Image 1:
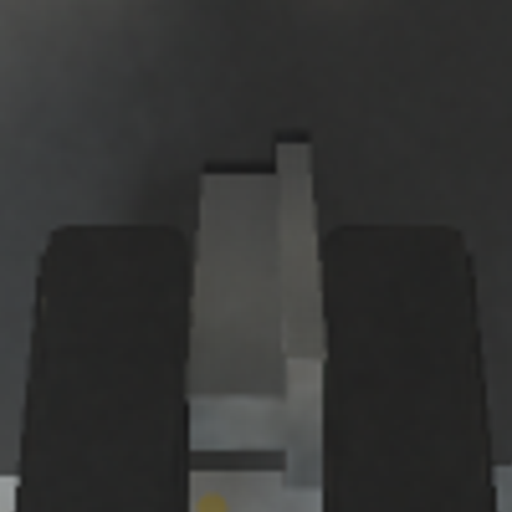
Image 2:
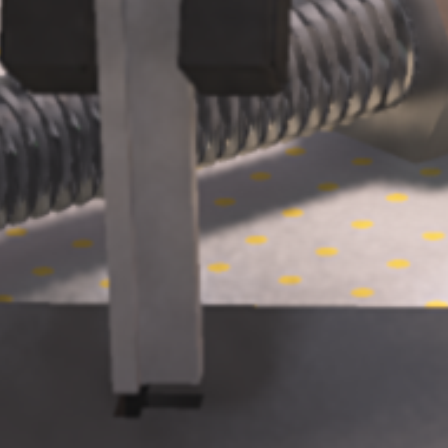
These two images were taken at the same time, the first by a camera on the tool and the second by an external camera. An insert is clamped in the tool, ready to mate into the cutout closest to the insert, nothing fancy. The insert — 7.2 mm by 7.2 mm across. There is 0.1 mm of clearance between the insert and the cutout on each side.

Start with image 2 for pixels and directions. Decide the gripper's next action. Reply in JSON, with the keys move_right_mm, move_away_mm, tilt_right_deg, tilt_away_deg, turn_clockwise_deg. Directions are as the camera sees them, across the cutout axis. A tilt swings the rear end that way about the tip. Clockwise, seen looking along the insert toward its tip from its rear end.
{"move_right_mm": -0.1, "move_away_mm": 0.0, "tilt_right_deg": 0, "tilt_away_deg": 0, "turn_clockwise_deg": -1}
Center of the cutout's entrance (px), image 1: (256, 182)
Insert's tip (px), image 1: (255, 192)
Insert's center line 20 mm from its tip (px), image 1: (255, 296)
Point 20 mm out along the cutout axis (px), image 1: (256, 284)
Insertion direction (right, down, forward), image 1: [0.00, -0.20, 0.98]
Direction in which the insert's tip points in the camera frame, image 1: [0.00, -0.20, 0.98]
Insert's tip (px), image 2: (160, 377)
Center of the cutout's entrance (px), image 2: (160, 400)
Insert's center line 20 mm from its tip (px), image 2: (152, 165)
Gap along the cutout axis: 2 mm
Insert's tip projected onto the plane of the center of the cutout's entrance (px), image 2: (161, 400)
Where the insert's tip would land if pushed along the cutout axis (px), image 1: (255, 182)
